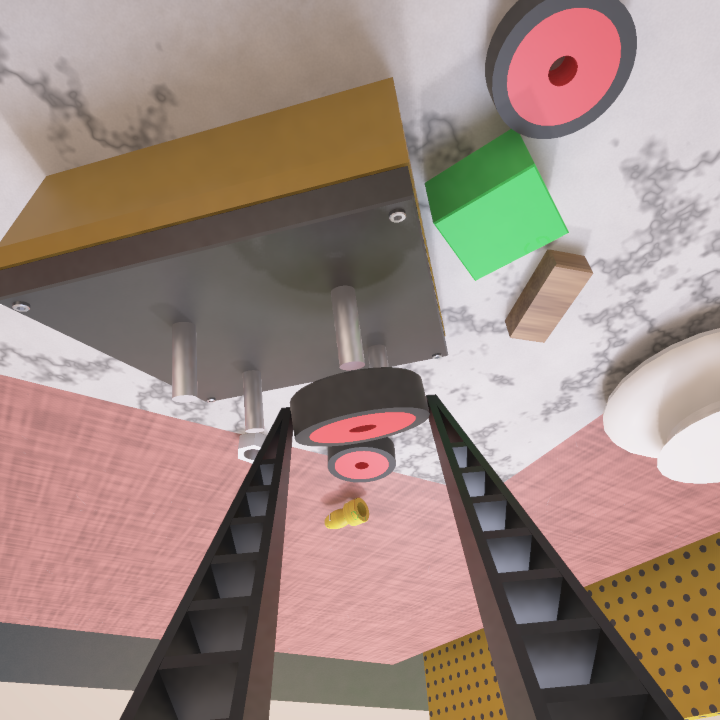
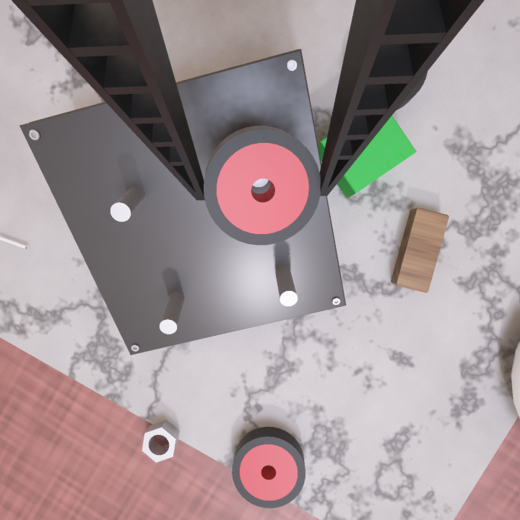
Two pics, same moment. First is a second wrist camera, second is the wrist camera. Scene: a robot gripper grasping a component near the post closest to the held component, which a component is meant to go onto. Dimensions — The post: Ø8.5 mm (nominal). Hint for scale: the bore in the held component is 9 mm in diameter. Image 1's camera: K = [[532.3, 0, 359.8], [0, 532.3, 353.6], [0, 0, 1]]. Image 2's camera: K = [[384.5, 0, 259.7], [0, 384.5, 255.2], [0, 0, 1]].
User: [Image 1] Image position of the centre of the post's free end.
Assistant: (352, 365)

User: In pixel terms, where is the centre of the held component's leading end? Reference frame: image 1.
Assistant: (355, 390)

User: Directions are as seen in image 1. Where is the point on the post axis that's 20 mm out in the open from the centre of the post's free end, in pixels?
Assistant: (359, 424)

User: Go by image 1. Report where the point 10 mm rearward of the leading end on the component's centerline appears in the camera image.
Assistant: (361, 420)

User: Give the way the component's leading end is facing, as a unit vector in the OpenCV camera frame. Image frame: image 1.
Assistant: [-0.18, -0.92, 0.35]

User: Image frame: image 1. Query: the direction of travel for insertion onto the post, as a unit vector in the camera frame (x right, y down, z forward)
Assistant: [-0.13, -0.93, 0.35]

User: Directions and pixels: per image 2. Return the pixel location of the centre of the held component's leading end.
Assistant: (259, 182)

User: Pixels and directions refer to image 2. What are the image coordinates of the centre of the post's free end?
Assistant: (258, 177)

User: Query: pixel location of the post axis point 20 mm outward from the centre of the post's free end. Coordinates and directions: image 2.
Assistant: (260, 189)

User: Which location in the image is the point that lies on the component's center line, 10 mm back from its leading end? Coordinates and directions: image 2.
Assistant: (262, 188)

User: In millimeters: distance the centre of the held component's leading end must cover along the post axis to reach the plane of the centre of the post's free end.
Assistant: 8.7 mm

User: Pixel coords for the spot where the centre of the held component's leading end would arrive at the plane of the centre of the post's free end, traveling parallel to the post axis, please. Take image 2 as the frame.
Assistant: (258, 177)

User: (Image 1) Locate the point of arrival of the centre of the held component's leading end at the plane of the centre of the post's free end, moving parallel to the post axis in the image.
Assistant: (352, 366)

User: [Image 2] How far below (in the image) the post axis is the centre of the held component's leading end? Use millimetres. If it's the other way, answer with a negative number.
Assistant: +0.2

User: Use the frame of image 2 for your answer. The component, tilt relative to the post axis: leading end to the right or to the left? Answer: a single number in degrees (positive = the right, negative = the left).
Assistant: -3

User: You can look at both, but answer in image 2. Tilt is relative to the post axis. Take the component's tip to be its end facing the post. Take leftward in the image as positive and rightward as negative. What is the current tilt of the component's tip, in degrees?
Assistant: 3°

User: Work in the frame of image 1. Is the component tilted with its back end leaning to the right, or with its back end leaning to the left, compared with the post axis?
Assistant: Right
